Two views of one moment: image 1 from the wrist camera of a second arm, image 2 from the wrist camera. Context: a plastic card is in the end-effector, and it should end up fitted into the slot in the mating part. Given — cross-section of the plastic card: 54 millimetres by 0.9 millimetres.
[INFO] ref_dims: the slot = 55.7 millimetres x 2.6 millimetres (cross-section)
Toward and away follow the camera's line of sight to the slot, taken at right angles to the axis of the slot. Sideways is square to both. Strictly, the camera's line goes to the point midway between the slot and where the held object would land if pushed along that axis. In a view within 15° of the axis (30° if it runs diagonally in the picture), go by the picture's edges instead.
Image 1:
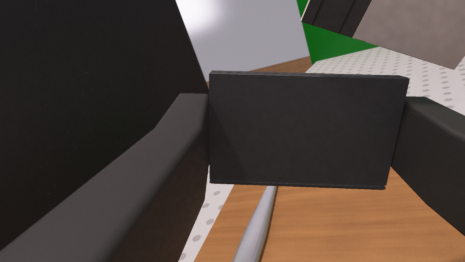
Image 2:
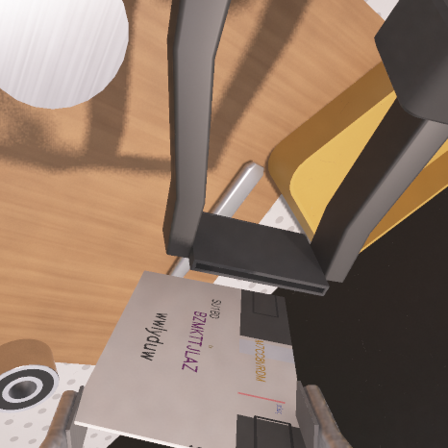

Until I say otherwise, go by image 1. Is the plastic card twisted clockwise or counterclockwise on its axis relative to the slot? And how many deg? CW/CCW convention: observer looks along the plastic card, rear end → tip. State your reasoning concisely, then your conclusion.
Across its tip, its midline runs from [305, 22] to [449, 68]
Matched to the slot, that would run from [301, 19] to [458, 73]
So it's rolled about 10° counterclockwise
Final answer: Counterclockwise, 10°

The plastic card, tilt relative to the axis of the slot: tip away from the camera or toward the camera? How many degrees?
Away, 8°

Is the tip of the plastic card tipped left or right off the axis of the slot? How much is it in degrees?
Left, 20°

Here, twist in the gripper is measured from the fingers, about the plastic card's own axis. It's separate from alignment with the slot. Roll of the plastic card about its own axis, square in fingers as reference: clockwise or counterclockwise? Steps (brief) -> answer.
Across its tip, its midline runs from [305, 22] to [449, 68]
Square in the fingers, that would run from [311, 27] to [438, 62]
So it's rolled about 10° clockwise
Final answer: Clockwise

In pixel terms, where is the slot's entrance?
[306, 73]

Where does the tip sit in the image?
[382, 47]

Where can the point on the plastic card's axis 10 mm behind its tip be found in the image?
[403, 12]

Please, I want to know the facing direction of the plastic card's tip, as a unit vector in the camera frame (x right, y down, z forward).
[-0.29, 0.80, 0.52]

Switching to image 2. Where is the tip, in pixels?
[213, 284]

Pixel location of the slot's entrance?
[261, 279]

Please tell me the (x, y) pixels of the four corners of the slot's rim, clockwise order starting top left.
[197, 263], [324, 289], [322, 293], [195, 268]

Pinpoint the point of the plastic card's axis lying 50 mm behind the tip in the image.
[201, 357]

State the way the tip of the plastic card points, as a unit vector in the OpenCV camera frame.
[0.16, -0.29, 0.94]

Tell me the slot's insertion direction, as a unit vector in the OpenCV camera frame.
[-0.04, -0.56, 0.82]

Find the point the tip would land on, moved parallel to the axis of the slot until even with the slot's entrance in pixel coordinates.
[210, 270]

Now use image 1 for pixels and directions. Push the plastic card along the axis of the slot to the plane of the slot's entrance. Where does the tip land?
[377, 75]

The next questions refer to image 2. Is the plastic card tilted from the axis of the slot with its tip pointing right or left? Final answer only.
Right

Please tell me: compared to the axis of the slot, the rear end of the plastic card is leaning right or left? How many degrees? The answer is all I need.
Left, 7°
